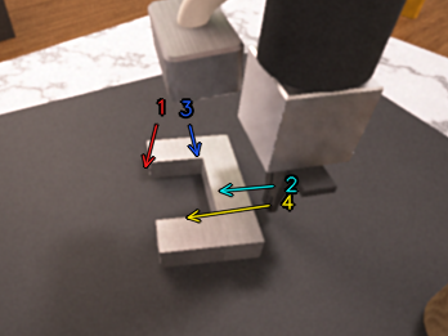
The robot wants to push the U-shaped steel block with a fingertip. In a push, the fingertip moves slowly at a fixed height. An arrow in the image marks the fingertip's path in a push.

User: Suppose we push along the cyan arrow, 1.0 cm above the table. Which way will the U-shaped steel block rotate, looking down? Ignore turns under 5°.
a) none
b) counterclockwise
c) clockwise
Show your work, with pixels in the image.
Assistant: The push goes from (273, 186) to (220, 190).
In the image, it goes mostly left.
The center of mass is at (205, 192).
The push's line passes through the center of mass.
Pushing left, through the center of mass, slides it with almost no turn.
Answer: a
